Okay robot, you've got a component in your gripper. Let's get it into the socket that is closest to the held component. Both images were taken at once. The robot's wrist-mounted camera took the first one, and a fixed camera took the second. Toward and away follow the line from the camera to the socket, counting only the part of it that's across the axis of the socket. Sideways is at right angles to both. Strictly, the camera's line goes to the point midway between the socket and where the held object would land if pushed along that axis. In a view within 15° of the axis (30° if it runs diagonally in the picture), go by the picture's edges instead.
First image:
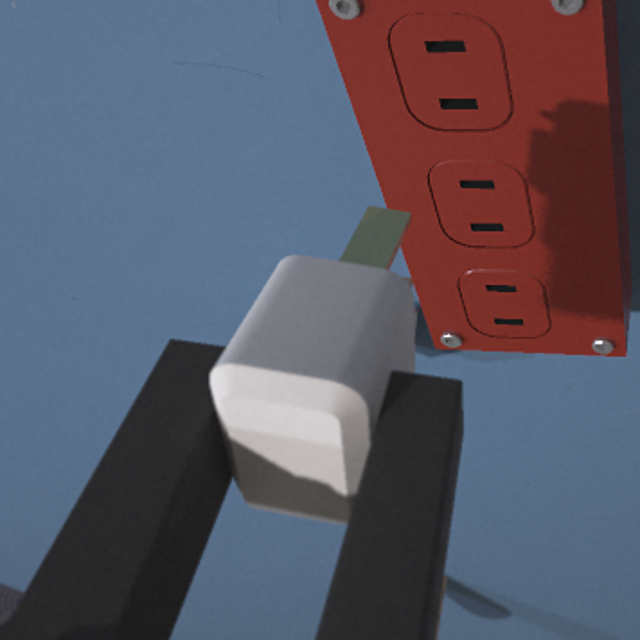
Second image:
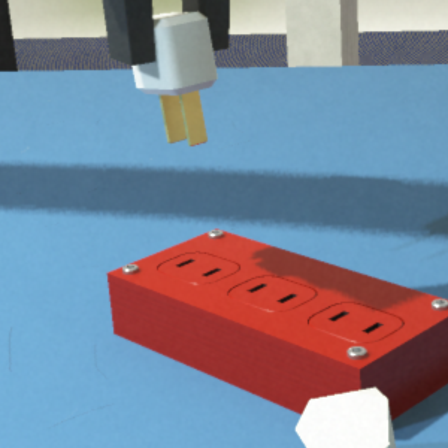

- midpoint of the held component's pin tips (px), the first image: (392, 245)
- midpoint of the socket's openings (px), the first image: (452, 76)
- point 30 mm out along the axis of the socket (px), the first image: (412, 188)
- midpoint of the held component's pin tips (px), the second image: (187, 142)
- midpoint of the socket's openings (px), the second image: (198, 267)
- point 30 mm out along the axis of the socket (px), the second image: (191, 180)
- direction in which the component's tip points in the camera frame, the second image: [0.15, 0.95, 0.27]
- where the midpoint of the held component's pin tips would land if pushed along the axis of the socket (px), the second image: (198, 267)
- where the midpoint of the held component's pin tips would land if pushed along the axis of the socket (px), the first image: (451, 75)
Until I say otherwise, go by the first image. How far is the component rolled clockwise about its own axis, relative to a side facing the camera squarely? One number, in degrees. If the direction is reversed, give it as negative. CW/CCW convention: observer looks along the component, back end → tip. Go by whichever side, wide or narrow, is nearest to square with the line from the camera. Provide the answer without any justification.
-20
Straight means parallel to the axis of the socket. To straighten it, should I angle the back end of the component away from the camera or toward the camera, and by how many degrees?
Away from the camera, 8 degrees
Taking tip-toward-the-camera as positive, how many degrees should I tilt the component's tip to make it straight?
8 degrees
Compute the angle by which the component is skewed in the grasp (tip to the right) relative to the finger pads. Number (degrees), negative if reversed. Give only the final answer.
2
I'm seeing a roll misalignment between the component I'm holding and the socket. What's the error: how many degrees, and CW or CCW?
10° CW
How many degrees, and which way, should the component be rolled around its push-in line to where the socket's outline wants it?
10° counterclockwise.
